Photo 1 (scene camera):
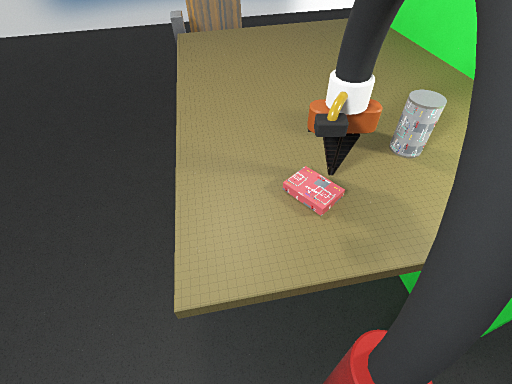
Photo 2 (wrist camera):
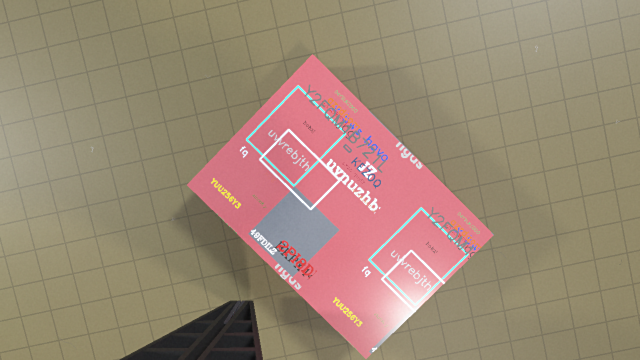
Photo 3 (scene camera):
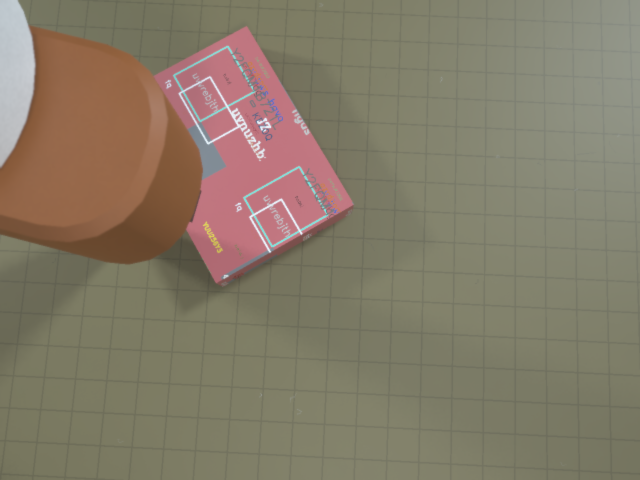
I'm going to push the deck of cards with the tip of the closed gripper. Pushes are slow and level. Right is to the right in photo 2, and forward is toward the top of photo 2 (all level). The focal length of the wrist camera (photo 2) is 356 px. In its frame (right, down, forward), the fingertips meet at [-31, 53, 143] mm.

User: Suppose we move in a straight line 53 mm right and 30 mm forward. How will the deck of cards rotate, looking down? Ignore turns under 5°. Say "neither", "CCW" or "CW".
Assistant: CCW
